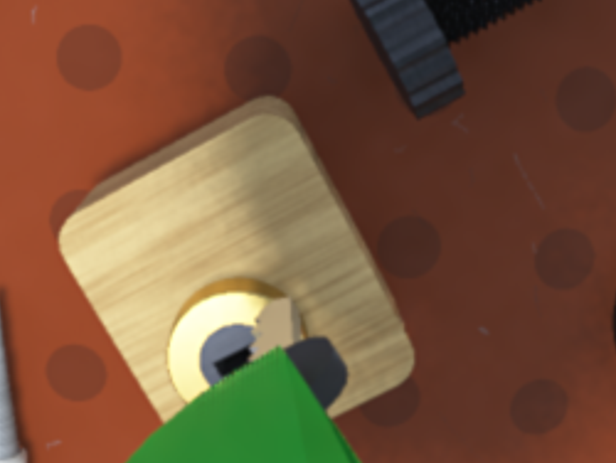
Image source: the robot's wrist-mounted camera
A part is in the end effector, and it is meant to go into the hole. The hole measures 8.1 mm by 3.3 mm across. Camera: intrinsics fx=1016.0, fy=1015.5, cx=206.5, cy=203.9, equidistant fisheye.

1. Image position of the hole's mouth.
(238, 360)
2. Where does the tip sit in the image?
(274, 310)
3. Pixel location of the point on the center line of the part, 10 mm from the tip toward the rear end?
(274, 331)
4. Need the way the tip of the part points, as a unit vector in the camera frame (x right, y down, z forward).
[0.06, -0.22, 0.97]
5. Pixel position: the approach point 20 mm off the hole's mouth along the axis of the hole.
(234, 408)
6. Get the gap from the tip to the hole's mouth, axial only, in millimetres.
6.4
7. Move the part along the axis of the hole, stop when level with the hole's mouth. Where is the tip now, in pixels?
(273, 298)
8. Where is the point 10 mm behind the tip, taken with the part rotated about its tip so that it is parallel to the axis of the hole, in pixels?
(274, 331)
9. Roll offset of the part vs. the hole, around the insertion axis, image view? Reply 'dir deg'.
ccw 5.1
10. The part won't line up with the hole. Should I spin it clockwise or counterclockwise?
Spin it 5.1° clockwise.
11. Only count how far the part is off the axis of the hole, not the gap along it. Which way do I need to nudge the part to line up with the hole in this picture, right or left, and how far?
Left, 5.6 mm
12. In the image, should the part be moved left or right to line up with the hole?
Left
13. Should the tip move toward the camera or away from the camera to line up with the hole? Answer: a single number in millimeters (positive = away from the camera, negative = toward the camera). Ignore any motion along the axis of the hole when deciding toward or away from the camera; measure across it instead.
11.3
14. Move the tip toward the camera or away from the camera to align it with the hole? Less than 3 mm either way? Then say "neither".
away
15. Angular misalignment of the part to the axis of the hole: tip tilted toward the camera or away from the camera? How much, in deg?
0.0°
